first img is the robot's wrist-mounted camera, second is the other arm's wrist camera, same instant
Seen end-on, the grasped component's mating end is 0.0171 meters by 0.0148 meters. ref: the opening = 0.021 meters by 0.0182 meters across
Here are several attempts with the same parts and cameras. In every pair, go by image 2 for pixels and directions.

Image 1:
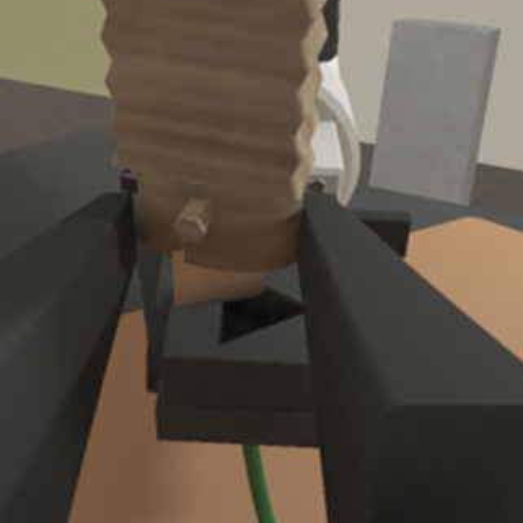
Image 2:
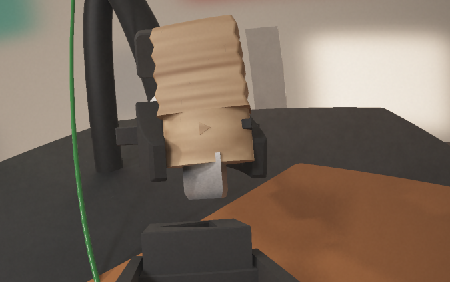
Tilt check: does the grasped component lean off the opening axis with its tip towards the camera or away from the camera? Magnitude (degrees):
0°
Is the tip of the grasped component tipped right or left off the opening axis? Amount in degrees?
0°
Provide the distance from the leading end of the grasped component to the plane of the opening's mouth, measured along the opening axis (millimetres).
8

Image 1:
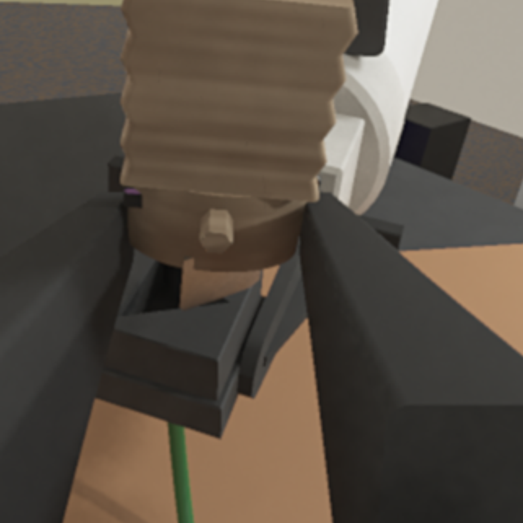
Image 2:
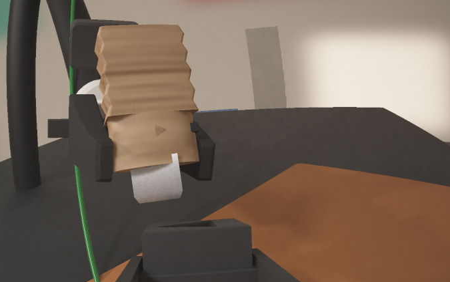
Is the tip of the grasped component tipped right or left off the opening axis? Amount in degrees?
4° right
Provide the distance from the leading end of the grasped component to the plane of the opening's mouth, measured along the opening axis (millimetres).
9
